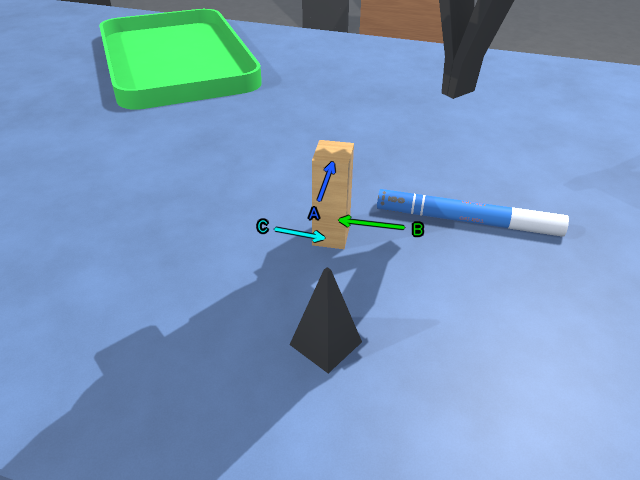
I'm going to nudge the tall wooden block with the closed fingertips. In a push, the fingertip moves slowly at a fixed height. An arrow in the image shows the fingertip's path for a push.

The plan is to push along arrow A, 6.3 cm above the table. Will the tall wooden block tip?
Yes
